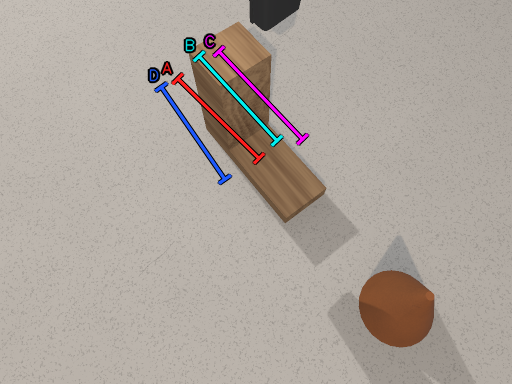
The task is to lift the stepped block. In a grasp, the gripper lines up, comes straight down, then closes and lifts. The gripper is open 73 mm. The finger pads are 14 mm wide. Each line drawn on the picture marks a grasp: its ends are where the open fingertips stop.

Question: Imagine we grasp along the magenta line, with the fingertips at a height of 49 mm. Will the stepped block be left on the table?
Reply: No
